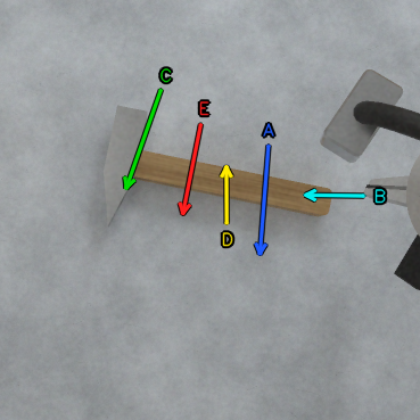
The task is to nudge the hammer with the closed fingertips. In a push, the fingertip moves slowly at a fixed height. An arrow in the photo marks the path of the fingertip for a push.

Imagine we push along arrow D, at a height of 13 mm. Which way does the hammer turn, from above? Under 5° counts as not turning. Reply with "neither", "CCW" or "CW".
CCW
